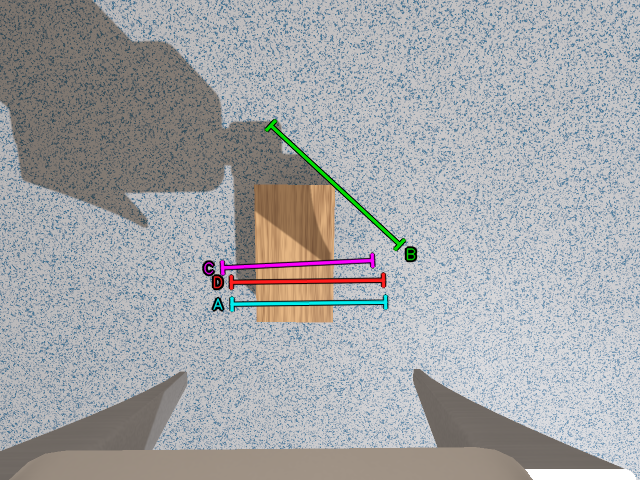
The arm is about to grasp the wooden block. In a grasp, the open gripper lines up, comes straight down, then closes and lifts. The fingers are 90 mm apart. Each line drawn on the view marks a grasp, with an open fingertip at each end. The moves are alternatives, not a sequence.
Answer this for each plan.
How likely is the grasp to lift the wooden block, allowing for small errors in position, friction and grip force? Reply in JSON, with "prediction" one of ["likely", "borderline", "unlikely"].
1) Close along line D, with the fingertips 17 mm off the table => {"prediction": "likely"}
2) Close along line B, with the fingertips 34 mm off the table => {"prediction": "unlikely"}
